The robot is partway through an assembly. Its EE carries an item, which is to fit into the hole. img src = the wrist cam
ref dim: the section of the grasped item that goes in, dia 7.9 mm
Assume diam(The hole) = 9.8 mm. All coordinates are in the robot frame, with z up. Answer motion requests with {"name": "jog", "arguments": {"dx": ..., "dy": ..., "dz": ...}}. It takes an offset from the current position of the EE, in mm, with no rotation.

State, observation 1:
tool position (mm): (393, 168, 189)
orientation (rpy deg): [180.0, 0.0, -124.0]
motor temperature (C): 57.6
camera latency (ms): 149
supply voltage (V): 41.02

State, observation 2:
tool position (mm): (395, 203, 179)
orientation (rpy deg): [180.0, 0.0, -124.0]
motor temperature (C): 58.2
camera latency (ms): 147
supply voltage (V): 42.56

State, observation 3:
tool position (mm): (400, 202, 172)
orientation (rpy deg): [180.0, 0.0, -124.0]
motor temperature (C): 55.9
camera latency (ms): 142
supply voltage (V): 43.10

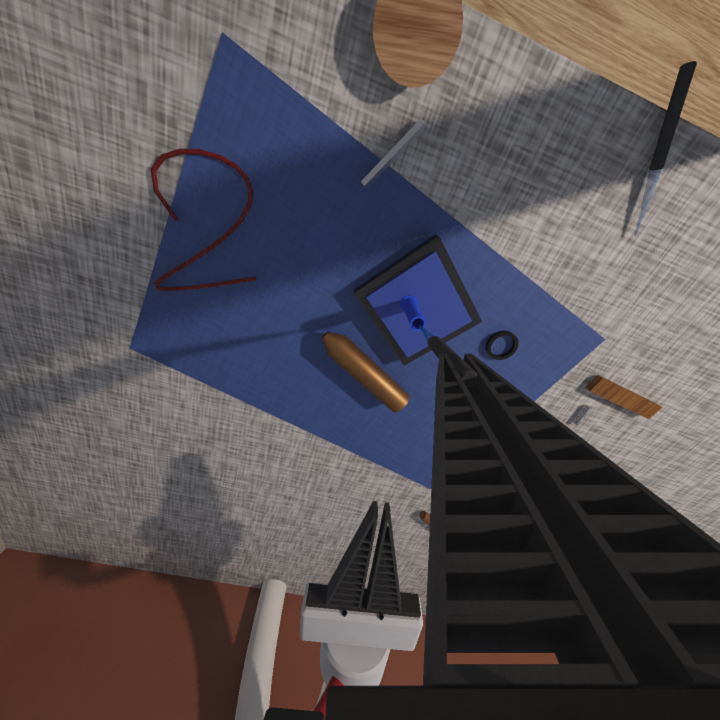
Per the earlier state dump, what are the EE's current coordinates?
(400, 202, 172)
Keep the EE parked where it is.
{"name": "jog", "arguments": {"dx": 0, "dy": 0, "dz": 0}}
